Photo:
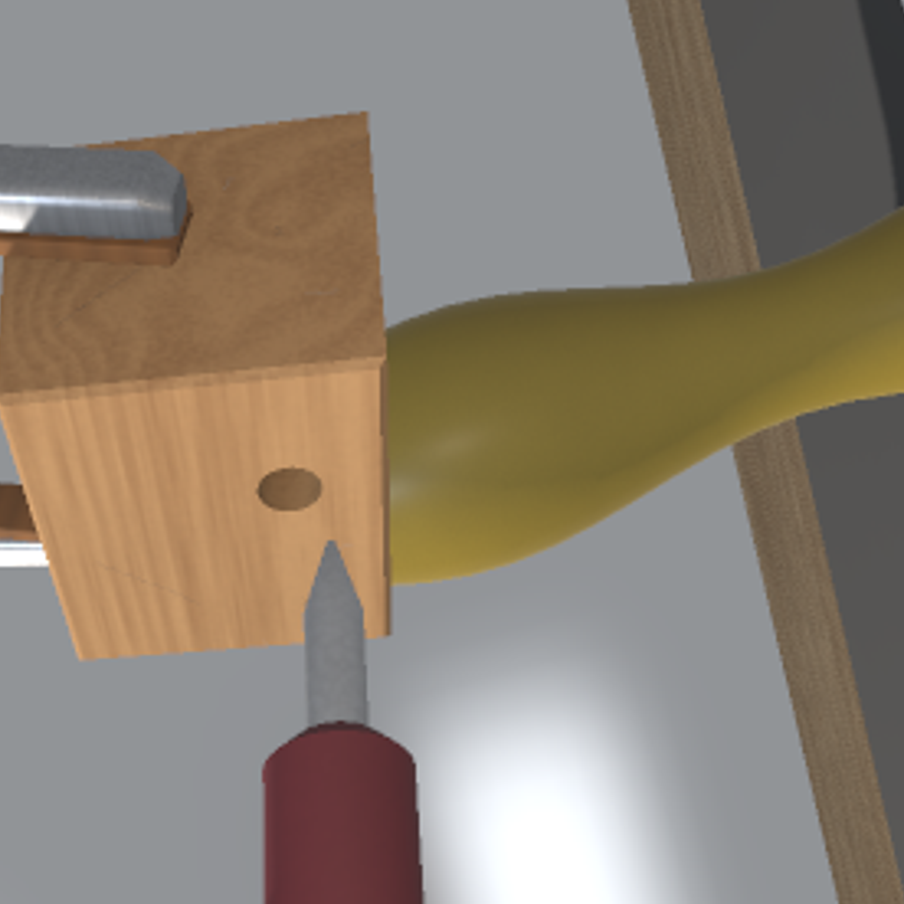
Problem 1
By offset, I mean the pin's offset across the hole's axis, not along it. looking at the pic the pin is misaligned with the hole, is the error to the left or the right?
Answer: to the right
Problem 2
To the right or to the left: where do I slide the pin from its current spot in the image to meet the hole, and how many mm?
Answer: To the left, 3 mm
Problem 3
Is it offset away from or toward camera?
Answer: Away
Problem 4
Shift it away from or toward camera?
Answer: Toward
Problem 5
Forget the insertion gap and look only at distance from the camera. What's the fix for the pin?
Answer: Move it toward the camera.
